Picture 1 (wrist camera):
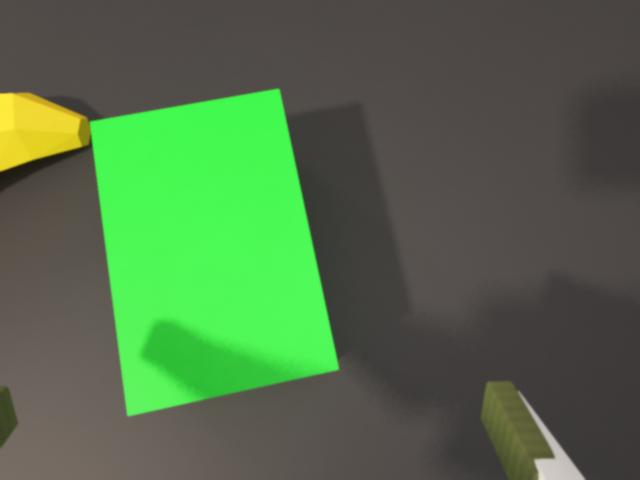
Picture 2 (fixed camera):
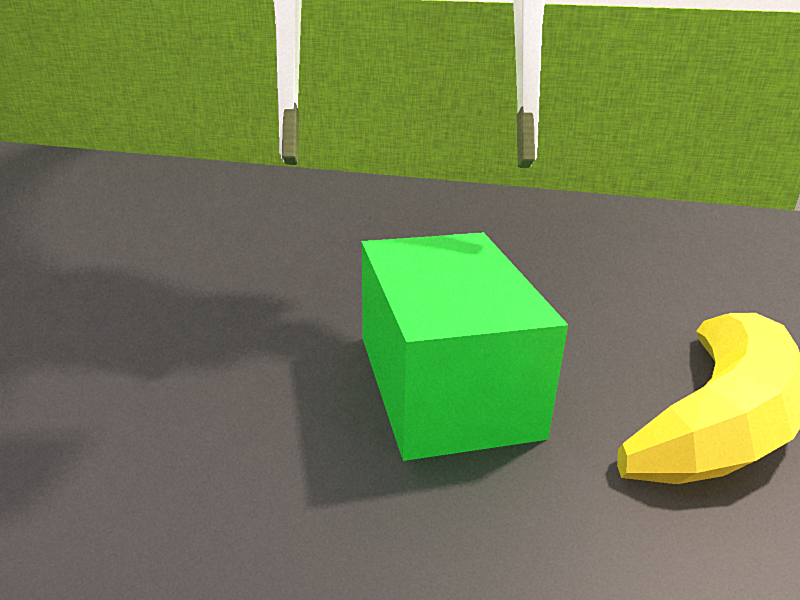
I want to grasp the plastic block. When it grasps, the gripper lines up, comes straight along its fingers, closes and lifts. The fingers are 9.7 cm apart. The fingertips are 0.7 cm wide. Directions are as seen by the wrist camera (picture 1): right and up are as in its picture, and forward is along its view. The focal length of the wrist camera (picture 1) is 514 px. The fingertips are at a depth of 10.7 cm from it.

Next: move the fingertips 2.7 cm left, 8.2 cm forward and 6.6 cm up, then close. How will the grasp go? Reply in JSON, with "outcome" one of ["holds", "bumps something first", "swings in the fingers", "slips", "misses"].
{"outcome": "holds"}

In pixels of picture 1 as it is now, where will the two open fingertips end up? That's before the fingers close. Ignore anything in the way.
(74, 152) and (339, 154)

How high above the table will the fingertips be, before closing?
2.0 cm

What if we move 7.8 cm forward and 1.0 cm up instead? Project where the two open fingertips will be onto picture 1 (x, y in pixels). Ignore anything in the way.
(145, 307) and (414, 306)

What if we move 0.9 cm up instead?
(14, 361) and (482, 357)

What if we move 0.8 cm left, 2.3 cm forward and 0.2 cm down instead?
(35, 384) and (421, 381)
